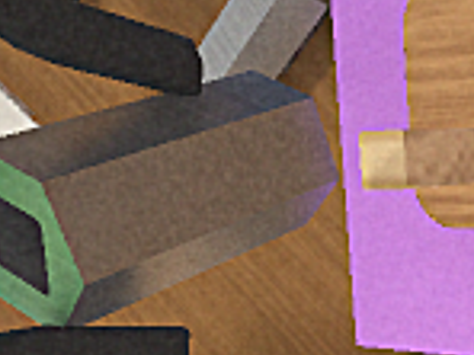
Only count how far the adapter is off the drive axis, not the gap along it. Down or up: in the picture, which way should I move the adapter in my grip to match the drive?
down
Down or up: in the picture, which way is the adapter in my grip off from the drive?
up
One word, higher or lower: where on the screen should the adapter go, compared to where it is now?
lower
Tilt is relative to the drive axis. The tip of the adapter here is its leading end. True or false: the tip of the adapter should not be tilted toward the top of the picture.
True
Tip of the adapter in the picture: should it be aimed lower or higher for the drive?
lower
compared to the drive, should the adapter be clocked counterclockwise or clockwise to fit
counterclockwise
